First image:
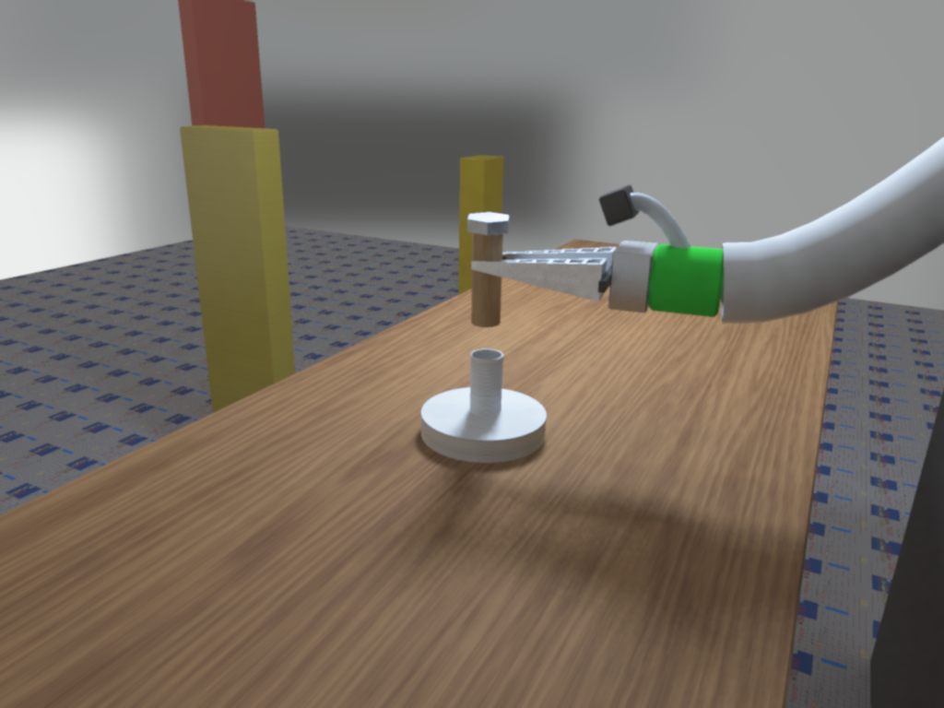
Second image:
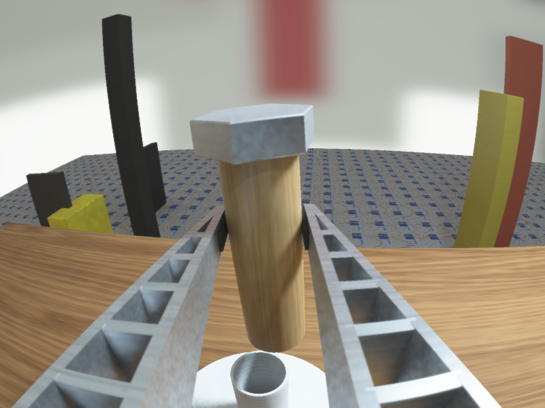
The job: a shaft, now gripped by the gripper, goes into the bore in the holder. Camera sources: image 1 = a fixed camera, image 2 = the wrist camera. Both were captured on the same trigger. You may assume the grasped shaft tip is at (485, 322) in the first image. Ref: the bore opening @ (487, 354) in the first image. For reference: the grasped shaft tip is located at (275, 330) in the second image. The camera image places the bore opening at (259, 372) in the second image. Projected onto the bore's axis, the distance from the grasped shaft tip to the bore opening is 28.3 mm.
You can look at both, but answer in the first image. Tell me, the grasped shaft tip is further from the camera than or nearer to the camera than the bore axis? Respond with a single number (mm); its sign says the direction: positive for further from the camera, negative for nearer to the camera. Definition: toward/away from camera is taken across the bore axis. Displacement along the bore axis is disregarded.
+10.7
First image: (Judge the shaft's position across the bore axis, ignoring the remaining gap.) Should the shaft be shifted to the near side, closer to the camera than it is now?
Yes
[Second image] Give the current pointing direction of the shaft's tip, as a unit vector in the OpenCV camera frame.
[0.08, 0.91, 0.41]
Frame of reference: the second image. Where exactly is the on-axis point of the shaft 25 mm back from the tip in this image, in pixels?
(271, 292)
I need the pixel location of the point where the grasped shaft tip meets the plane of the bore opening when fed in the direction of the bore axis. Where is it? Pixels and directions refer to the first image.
(484, 350)
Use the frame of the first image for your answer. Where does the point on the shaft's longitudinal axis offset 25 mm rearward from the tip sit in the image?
(486, 297)
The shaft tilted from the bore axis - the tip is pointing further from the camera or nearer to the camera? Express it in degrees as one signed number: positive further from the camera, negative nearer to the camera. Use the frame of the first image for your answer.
+3
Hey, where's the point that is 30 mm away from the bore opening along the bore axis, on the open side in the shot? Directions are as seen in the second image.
(255, 336)
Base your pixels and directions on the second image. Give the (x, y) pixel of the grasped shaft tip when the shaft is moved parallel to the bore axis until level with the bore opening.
(277, 364)
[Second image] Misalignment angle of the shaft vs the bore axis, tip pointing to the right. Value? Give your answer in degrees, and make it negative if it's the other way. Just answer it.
+3
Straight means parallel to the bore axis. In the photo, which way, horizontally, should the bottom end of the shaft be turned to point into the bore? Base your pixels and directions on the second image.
Left
